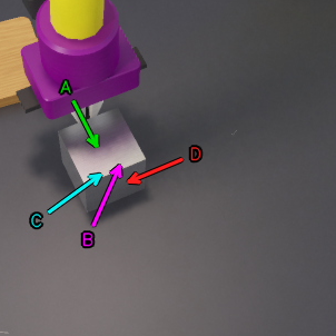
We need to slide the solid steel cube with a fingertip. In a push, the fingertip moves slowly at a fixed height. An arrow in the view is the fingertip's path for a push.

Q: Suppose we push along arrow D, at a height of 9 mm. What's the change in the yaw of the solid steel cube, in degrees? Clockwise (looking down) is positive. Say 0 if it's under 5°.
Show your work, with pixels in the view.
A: The push goes from (181, 159) to (129, 181).
In the view, it goes mostly left.
The center of mass is at (102, 160). Projected to the push's height, it's at (102, 170).
The push's line passes below the center of mass.
Pushing left, below the center of mass, turns it clockwise.
Answer: 22
